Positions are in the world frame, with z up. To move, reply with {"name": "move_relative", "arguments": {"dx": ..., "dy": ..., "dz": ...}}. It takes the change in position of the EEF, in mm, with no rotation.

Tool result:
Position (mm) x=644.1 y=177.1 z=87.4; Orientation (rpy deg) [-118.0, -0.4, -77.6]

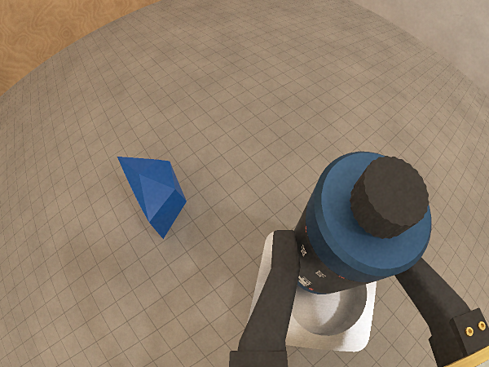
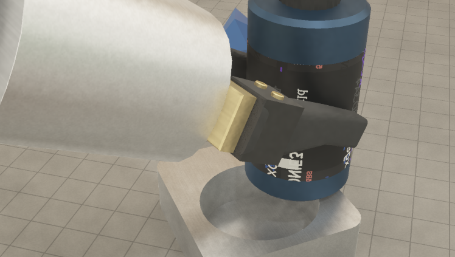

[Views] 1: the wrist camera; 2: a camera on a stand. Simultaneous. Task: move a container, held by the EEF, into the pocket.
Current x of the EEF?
644.1
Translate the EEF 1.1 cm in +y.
{"name": "move_relative", "arguments": {"dx": 0.0, "dy": 11.0, "dz": 0.0}}
